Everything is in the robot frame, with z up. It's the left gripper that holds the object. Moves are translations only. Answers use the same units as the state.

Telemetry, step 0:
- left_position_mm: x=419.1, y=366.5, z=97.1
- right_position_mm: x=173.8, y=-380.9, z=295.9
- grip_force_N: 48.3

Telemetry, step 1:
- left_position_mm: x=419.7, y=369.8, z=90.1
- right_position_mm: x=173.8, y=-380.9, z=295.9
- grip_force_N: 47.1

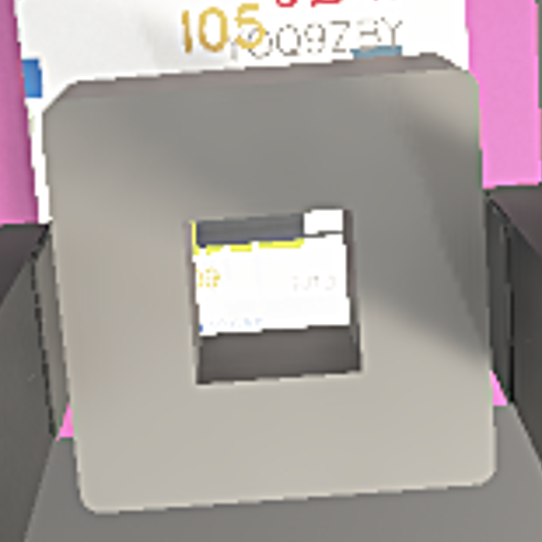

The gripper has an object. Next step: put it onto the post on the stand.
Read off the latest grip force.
47.1 N
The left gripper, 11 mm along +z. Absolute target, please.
x=419.7, y=369.8, z=101.1
